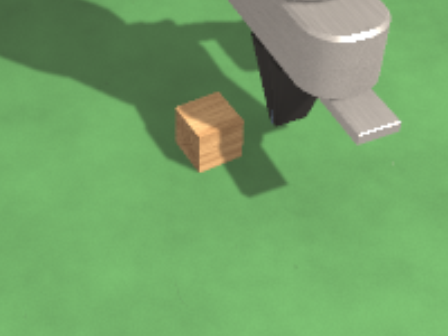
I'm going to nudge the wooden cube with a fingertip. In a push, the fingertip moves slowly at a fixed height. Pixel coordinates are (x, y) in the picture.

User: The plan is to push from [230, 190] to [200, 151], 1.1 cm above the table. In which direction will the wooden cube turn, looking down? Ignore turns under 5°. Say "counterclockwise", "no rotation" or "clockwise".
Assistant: clockwise
